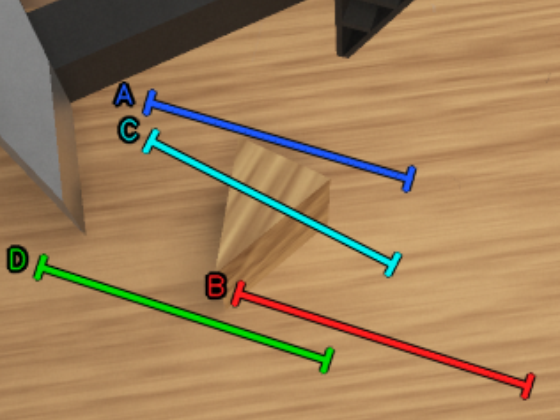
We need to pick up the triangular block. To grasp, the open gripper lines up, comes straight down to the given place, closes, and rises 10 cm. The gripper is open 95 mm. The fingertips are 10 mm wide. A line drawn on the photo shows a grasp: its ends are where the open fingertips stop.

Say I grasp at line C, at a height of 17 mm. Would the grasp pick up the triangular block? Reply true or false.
true
